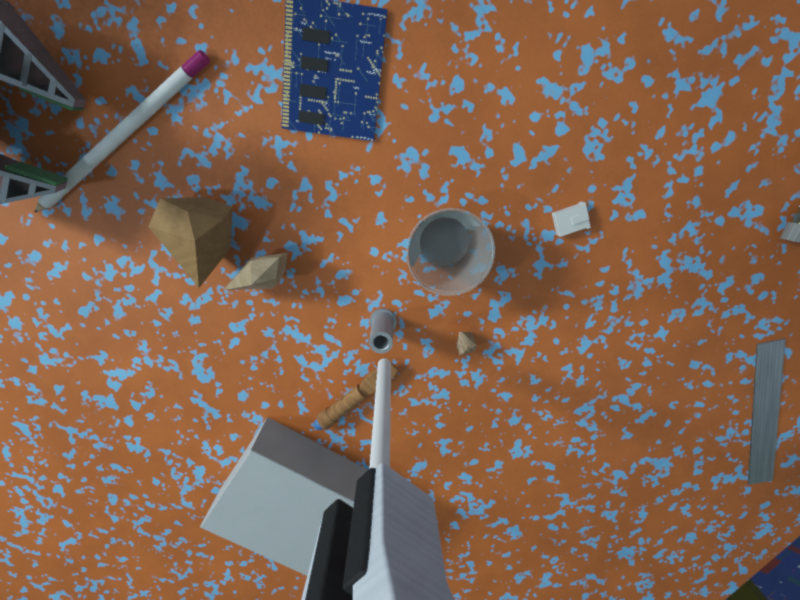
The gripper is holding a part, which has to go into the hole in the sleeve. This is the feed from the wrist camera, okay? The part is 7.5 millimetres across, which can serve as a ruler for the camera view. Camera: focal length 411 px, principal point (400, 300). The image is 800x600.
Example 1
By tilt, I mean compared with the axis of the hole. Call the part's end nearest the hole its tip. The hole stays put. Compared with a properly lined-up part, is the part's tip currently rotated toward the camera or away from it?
The tip is rotated 4° away from the camera.

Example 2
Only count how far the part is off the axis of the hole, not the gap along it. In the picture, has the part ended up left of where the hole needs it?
No

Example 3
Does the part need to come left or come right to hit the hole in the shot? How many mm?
Left, 3.1 mm

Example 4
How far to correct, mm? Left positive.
3.1 mm

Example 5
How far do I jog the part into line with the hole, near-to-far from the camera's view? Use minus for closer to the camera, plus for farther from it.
-5.9 mm
